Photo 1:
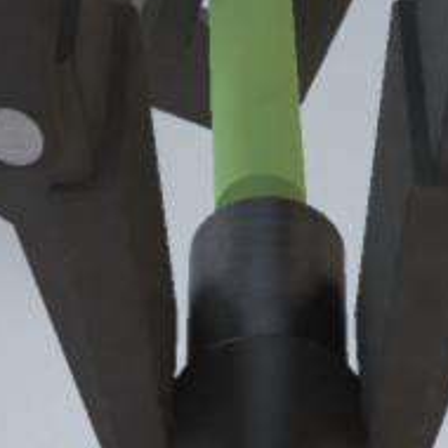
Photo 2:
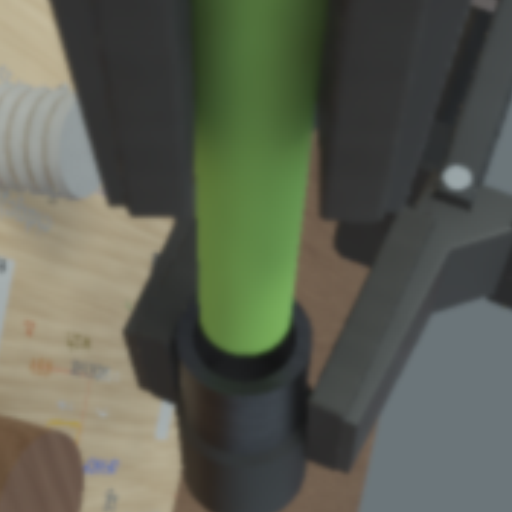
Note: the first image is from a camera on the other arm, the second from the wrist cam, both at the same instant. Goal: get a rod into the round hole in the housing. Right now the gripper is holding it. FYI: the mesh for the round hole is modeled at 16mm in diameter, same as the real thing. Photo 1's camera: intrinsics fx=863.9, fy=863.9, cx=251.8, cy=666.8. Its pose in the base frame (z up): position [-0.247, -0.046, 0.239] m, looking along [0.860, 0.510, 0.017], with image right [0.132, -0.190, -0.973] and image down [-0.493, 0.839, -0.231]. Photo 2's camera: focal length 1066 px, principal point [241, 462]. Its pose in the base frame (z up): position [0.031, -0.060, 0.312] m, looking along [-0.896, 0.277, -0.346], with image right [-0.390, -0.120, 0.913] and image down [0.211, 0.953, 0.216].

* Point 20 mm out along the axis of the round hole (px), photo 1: [267, 142]
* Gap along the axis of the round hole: 7.5 mm
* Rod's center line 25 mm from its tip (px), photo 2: [249, 220]

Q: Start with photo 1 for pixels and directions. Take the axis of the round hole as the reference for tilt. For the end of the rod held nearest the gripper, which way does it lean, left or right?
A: left
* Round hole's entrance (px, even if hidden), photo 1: [266, 259]
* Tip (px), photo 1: [261, 224]
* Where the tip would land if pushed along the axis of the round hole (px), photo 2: [244, 347]

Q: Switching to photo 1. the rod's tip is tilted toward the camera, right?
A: yes

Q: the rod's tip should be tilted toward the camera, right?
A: no
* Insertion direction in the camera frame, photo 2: [0.00, 0.43, 0.90]
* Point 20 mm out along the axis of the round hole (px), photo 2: [245, 257]
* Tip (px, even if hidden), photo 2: [244, 320]

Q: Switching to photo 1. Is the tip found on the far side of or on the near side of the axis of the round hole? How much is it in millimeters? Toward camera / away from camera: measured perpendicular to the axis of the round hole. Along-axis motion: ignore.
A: 1.7 mm to the far side
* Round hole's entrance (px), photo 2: [244, 336]
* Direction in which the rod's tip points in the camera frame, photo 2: [-0.02, 0.37, 0.93]
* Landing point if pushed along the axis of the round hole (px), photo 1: [261, 268]
